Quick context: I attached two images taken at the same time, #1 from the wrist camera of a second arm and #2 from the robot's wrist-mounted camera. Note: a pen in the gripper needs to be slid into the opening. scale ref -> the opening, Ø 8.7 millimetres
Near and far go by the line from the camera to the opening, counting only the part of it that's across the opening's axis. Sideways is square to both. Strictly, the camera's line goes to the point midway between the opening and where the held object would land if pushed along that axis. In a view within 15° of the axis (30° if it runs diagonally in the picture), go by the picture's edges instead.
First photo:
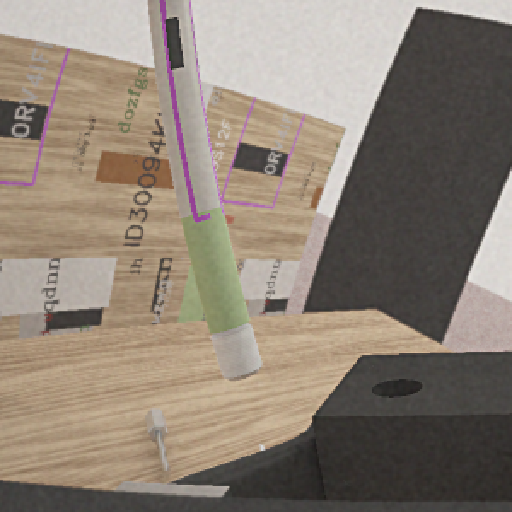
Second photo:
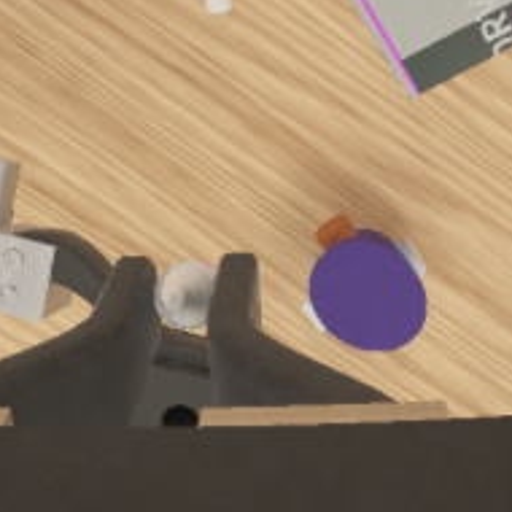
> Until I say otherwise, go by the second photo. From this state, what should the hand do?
Swing the pen's tail end 8° down in the image, pivoting on its leading end. Move the pen 13 mm left and 29 mm down in the image. Then guide it straight in.
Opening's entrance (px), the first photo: [397, 387]
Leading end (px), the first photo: [243, 374]
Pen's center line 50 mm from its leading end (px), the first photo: [183, 117]
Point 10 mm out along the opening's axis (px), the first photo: [392, 330]
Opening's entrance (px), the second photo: [180, 423]
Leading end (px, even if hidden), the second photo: [237, 290]
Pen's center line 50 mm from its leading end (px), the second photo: [213, 293]
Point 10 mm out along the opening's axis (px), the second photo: [173, 437]
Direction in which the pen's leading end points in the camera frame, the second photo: [0.01, 0.05, 1.00]
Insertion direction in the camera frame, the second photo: [0.02, -0.09, 1.00]
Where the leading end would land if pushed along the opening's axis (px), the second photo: [238, 290]
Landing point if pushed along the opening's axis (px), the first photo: [244, 380]
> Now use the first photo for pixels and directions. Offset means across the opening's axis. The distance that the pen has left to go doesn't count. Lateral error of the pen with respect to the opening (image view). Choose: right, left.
Left
